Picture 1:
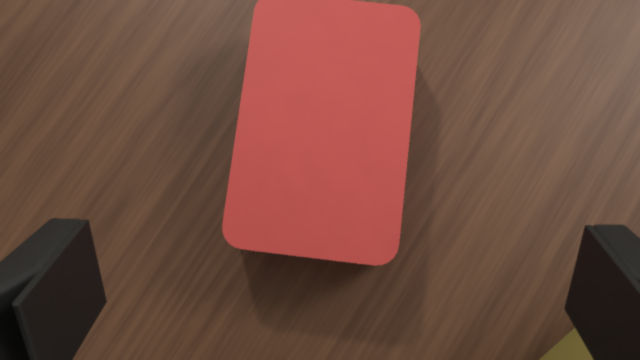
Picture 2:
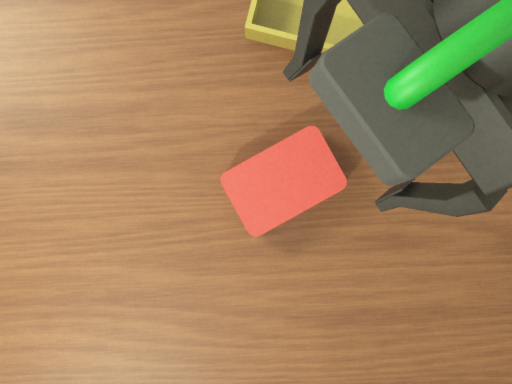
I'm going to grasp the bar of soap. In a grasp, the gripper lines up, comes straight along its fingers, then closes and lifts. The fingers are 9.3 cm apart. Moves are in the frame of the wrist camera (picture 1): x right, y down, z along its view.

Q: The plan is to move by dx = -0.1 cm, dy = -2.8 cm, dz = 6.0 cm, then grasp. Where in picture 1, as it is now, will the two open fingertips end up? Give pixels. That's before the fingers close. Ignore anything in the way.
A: (176, 142) and (479, 145)

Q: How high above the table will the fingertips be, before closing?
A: 2.7 cm

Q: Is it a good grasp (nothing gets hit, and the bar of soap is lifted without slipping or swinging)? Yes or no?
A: Yes
